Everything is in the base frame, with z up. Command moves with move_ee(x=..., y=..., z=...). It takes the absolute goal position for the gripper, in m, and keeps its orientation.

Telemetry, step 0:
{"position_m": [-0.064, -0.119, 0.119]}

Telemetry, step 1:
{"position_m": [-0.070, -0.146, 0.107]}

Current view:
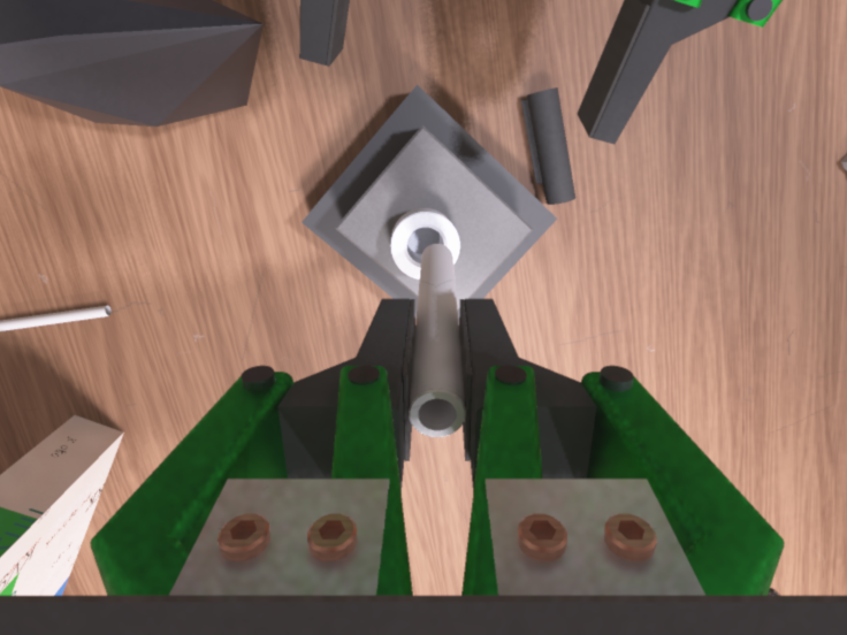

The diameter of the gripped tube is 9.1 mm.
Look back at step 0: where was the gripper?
[-0.064, -0.119, 0.119]
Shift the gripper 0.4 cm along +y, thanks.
move_ee(x=-0.070, y=-0.142, z=0.107)
